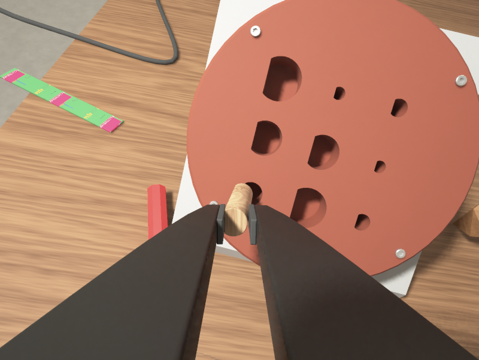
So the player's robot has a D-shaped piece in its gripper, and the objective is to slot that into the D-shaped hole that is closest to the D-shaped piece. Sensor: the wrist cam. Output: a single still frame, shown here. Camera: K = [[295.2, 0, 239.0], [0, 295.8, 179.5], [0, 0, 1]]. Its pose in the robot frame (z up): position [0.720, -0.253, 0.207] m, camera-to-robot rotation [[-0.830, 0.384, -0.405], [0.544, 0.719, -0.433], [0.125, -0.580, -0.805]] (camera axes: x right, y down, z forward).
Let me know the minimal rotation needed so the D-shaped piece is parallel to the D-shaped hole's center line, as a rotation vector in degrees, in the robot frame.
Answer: [2, -3, 0]

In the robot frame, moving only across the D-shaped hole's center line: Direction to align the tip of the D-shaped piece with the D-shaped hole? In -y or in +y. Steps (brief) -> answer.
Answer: Move right ≈ 5.0 mm, along [-0.80, 0.58, 0.17]
Move down in the image ≈ 0.3 mm, along [0.32, 0.65, -0.69]
y: 5.0 × 0.58 + 0.3 × 0.65 = 3.1 mm
=> +y

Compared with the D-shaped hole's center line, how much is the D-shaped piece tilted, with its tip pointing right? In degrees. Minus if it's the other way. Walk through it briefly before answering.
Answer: Tip at [241, 193]
30 mm back along its center line: [236, 209]
If it were straight, that would be at [238, 205]
The difference has a component of 1.4 px left
At about 2.06 px/mm, that's 1.4 / 2.06 = 0.7 mm
Its rear end leans asin(0.7 / 30) = 1° that way, so its tip points right
=> 1

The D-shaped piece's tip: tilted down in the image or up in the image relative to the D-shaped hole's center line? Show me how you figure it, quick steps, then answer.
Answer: Tip at [241, 193]
30 mm back along its center line: [236, 209]
If it were straight, that would be at [238, 205]
The difference has a component of 3.8 px down in the image
At about 2.02 px/mm, that's 3.8 / 2.02 = 1.9 mm
Its rear end leans asin(1.9 / 30) = 4° that way, so its tip points up in the image
=> Up

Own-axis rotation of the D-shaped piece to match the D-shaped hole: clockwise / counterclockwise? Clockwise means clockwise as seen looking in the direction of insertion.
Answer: Clockwise

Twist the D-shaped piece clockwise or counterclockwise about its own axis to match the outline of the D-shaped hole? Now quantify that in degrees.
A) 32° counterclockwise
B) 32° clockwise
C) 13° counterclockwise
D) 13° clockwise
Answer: D

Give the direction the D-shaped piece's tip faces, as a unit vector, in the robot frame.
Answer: [-0.55, -0.52, -0.66]

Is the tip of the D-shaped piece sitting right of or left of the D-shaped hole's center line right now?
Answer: Left

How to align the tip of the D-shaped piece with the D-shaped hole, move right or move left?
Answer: Right

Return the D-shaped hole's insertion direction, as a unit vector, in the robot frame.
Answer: [-0.51, -0.50, -0.70]

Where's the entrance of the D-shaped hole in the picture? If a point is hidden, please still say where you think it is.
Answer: [250, 193]

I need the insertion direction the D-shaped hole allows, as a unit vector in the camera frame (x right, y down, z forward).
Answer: [0.06, -0.14, 0.99]

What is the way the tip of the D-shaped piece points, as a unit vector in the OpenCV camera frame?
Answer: [0.09, -0.21, 0.97]

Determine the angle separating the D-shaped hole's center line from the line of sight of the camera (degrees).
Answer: 11°

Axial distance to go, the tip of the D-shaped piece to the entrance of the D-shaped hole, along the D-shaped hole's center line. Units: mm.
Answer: Can't tell exactly from nearly end-on: roughly 0 to 13 mm. A look from the side would settle it.

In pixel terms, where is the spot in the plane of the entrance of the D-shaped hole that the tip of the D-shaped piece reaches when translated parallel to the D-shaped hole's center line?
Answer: [241, 193]
